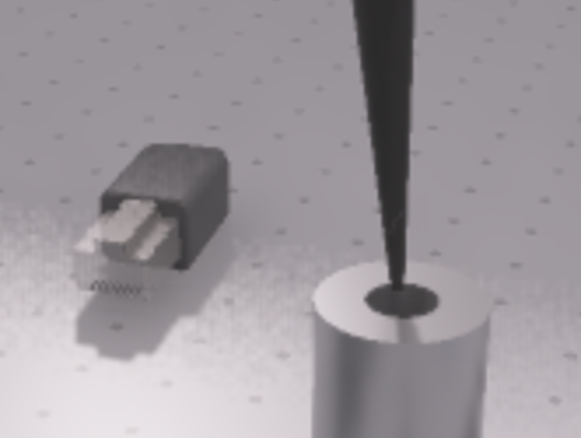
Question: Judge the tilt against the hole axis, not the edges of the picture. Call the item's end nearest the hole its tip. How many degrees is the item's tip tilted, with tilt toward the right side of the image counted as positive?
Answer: 5°
